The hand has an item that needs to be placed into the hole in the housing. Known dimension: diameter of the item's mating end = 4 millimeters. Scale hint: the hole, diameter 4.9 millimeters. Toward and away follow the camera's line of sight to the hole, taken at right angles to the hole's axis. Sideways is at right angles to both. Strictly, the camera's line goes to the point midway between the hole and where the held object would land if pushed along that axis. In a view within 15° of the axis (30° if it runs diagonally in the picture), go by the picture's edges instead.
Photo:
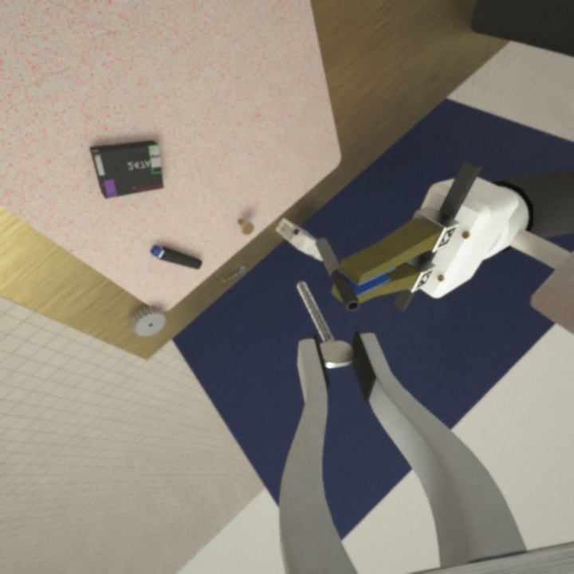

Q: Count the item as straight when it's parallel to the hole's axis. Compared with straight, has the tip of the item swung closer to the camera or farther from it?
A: closer

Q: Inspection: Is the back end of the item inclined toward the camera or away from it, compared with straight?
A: The back end is inclined 2° away from the camera.

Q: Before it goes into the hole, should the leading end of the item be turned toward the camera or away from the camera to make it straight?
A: away

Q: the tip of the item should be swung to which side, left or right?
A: right

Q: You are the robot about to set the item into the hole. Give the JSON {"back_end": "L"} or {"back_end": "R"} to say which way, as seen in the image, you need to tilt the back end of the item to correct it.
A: {"back_end": "L"}

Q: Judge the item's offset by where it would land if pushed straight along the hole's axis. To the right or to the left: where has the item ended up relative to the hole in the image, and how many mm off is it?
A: To the left, 17.7 mm

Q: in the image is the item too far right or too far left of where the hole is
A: too far left

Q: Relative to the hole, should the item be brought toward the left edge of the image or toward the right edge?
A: It should be brought toward the right edge.

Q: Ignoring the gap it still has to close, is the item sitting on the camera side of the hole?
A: Yes
